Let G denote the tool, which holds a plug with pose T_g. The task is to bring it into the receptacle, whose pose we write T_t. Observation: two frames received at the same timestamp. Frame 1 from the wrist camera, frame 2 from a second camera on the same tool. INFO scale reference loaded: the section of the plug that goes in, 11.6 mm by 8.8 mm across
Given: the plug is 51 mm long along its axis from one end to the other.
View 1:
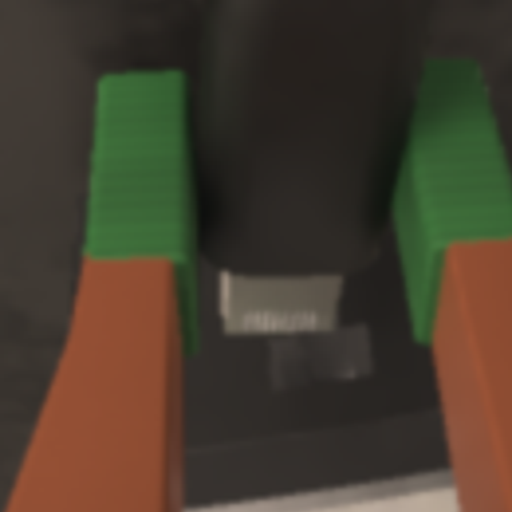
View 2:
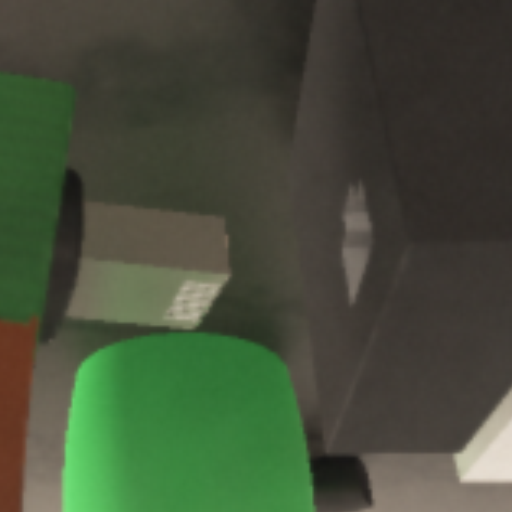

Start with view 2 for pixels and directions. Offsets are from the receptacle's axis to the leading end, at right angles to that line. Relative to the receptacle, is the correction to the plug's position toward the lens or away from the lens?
Toward the lens

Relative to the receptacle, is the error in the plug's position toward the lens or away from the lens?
Away from the lens

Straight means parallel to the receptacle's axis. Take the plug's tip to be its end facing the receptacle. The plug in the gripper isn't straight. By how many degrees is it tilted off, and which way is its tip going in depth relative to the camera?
14.9°, tip away from the camera

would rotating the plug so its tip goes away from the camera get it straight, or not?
no
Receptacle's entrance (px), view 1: [319, 357]
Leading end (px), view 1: [275, 307]
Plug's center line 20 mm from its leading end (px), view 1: [292, 192]
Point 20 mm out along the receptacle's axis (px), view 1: [285, 262]
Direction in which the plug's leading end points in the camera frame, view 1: [-0.03, 0.70, 0.72]
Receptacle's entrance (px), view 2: [356, 245]
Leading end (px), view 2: [210, 275]
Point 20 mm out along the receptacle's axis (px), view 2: [153, 251]
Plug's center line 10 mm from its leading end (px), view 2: [115, 265]
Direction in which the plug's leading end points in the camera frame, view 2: [0.98, 0.11, 0.14]
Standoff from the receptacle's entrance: 14.3 mm
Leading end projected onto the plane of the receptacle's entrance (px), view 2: [354, 271]
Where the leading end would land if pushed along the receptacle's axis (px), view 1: [300, 372]

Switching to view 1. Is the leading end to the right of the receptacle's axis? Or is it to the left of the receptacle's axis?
Left

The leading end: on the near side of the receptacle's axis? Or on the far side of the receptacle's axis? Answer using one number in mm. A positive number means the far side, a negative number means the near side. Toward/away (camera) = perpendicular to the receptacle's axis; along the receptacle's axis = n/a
-1.0

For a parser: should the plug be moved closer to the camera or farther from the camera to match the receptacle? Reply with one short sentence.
It should be moved farther from the camera.
